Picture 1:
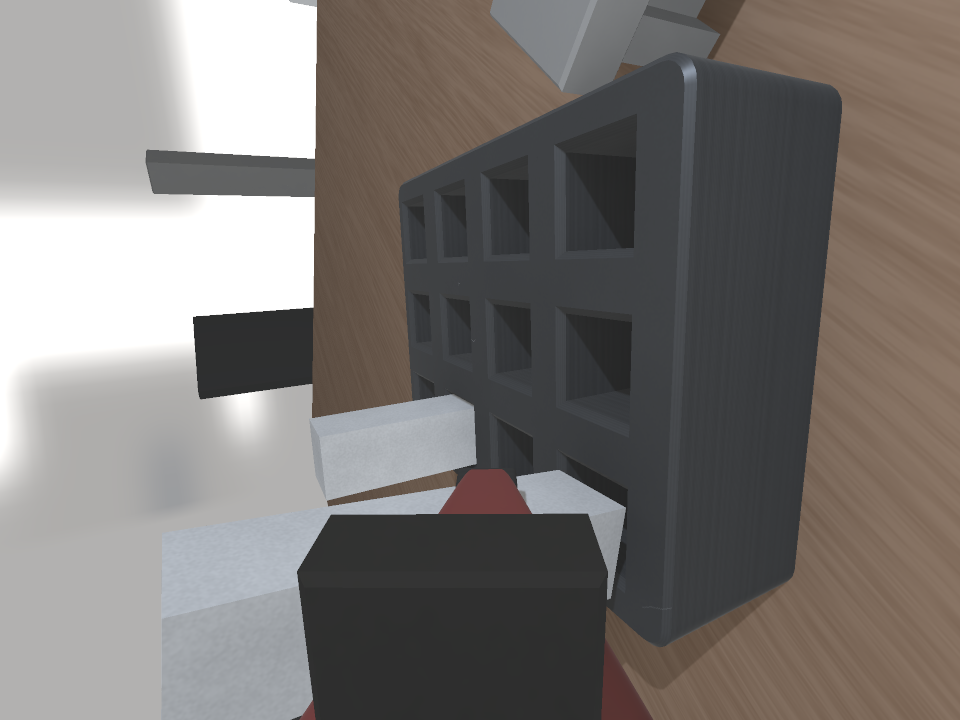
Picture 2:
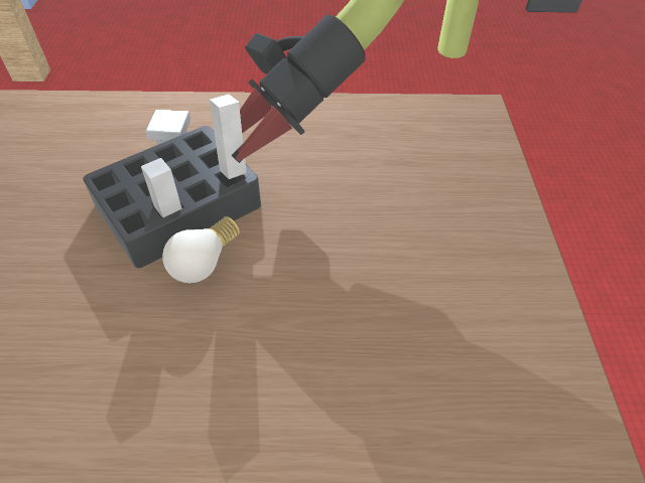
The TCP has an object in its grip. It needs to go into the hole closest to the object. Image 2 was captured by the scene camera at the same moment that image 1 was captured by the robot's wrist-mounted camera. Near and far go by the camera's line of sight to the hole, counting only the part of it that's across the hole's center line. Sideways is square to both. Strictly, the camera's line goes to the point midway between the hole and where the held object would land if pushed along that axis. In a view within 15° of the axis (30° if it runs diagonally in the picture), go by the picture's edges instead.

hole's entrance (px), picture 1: (588, 515)
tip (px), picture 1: (583, 530)
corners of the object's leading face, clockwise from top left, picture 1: (559, 469), (626, 507), (610, 598), (547, 548)
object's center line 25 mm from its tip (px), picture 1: (501, 551)
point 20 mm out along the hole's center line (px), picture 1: (523, 537)
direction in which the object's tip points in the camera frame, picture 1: [0.84, 0.00, 0.55]
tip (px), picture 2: (233, 171)
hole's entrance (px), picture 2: (230, 176)
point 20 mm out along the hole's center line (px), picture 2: (228, 163)
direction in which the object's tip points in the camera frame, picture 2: [0.00, 0.76, 0.65]
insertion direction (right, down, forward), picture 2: [-0.01, 0.64, 0.77]
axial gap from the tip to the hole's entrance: 5.1 mm
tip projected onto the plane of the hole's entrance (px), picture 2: (233, 174)
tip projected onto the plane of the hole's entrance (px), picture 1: (599, 524)

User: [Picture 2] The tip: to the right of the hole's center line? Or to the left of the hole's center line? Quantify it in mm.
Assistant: right, 4.1 mm

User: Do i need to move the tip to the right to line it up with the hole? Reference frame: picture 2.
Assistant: no

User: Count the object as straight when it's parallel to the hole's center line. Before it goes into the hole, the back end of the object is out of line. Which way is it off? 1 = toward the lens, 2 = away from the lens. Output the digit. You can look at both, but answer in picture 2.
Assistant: 2

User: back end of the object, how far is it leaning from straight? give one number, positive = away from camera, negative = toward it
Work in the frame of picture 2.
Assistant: +10°

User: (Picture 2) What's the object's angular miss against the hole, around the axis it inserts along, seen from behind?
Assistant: 2 degrees clockwise

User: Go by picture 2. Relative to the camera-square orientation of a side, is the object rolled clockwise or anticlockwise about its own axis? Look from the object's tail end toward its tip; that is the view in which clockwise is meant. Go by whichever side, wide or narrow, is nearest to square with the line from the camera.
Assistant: anticlockwise

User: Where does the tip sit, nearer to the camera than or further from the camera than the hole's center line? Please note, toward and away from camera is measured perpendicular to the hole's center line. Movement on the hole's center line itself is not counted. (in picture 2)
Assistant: further

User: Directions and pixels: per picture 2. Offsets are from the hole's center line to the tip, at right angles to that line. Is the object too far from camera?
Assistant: Yes
